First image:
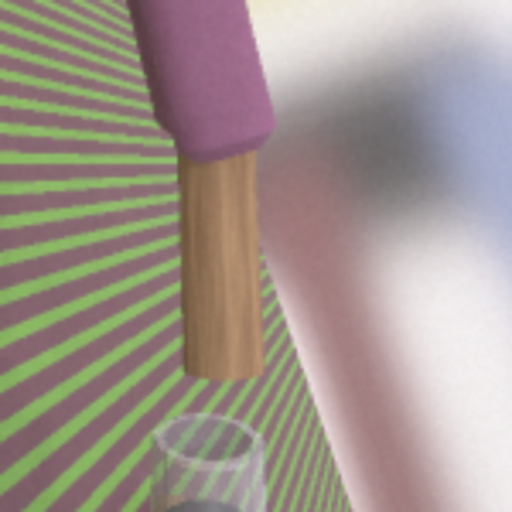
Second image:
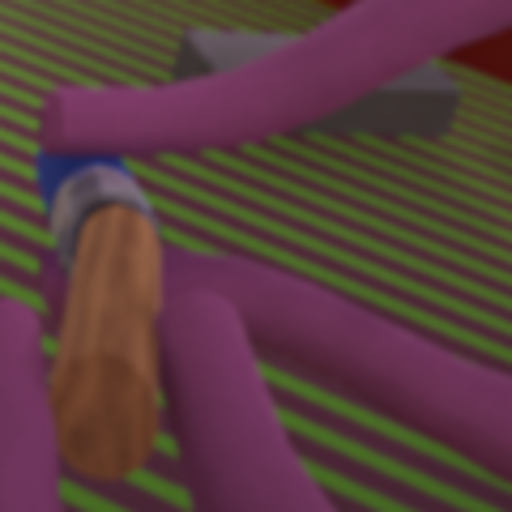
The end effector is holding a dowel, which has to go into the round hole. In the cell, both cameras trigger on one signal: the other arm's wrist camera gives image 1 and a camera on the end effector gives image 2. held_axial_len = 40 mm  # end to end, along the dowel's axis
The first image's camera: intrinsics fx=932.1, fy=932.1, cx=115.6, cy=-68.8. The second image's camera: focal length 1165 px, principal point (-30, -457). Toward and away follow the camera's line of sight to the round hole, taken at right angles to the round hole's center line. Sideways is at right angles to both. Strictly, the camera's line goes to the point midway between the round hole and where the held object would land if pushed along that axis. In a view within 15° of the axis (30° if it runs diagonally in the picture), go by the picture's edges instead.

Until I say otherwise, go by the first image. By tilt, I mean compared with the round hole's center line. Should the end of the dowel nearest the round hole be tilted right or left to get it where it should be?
left
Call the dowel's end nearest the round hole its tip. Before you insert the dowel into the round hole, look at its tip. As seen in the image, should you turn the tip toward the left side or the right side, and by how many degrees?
The left side, 2.9 degrees
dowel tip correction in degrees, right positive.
-2.9
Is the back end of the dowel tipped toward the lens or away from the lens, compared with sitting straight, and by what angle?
Away from the lens, 10.2°
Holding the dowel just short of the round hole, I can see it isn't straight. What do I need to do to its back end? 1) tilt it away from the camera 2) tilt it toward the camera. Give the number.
2
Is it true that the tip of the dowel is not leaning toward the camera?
No
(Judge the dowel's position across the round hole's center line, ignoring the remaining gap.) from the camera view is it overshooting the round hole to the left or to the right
to the right
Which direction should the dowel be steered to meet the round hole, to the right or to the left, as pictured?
It should be steered to the left.
